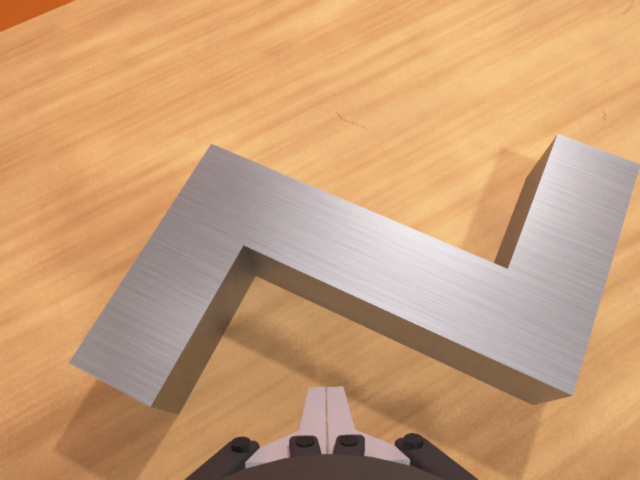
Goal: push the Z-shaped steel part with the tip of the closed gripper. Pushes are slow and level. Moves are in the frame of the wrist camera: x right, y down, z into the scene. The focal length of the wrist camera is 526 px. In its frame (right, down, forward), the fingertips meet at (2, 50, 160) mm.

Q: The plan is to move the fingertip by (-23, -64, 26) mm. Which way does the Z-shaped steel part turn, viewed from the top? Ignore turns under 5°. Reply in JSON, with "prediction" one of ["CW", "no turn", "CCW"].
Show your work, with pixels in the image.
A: The push goes from (326, 405) to (259, 201).
In the image, it goes mostly up.
The center of mass is at (370, 272). Projected to the push's height, it's at (372, 264).
The push's line passes left of the center of mass.
Pushing up, left of the center of mass, turns it clockwise.
Answer: {"prediction": "CW"}

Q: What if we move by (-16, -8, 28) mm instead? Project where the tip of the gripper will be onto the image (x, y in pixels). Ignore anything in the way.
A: (279, 357)

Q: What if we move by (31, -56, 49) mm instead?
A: (403, 225)

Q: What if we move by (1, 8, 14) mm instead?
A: (328, 415)
